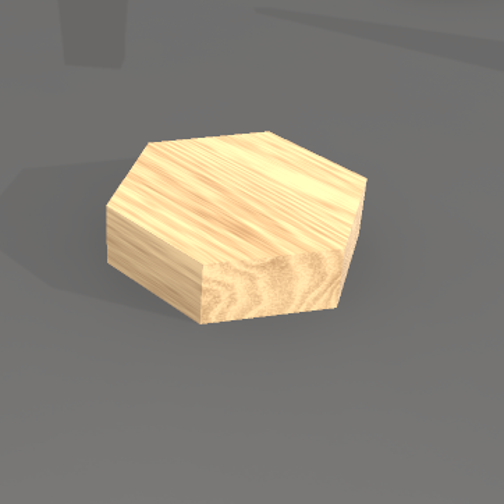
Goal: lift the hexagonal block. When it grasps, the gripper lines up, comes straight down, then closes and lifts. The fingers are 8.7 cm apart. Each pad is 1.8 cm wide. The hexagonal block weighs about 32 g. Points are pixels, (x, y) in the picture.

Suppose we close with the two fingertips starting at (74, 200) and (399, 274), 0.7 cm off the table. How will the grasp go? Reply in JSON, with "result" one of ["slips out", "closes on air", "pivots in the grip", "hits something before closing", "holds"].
{"result": "holds"}
